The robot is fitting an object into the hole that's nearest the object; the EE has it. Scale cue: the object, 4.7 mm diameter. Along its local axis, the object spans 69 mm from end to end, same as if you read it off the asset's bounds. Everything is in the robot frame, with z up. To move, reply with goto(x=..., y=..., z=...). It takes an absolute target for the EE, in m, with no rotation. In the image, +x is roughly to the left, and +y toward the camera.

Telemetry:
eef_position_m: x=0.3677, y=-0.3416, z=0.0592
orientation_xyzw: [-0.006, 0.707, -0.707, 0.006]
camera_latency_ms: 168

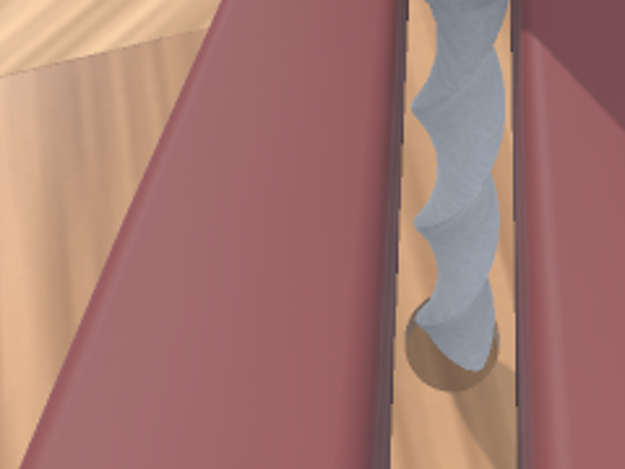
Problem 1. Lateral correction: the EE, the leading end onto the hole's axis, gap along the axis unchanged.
goto(x=0.3679, y=-0.3416, z=0.0592)
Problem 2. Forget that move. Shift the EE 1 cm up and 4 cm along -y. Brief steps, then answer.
Now at x=0.3677, y=-0.3416, z=0.0592
Move by x=0.0000, y=-0.0400, z=0.0100
x: 0.3677 + 0.0000 = 0.3677
y: -0.3416 - 0.0400 = -0.3816
z: 0.0592 + 0.0100 = 0.0692
Answer: goto(x=0.3677, y=-0.3816, z=0.0692)
